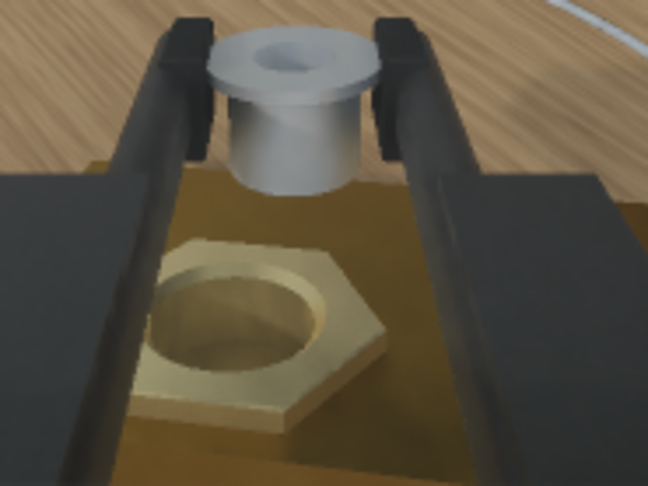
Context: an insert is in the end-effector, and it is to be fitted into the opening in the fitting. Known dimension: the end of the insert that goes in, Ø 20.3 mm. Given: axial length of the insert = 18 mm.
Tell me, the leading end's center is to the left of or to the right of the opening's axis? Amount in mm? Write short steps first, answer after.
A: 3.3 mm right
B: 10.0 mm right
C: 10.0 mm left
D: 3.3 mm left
Leading end at [295, 164], opening at [231, 312]
Gap along the axis ≈ 21.9 mm
Pushed straight in, it lands at [295, 288]
Its miss has a component of 63.4 px to the right
Scale that way ≈ 6.31 px/mm
Offset = 63.4 / 6.31 = 10.0 mm
Answer: B
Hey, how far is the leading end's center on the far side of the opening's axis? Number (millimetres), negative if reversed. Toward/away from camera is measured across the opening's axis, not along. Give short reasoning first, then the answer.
Leading end at [295, 164], opening at [231, 312]
Gap along the axis ≈ 21.9 mm
Pushed straight in, it lands at [295, 288]
Its miss has a component of 22.7 px further from the camera
Scale that way ≈ 3.58 px/mm
Offset = 22.7 / 3.58 = 6.3 mm
Answer: 6.3
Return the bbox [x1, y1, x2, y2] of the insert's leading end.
[230, 135, 360, 196]
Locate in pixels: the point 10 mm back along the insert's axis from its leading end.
[294, 105]
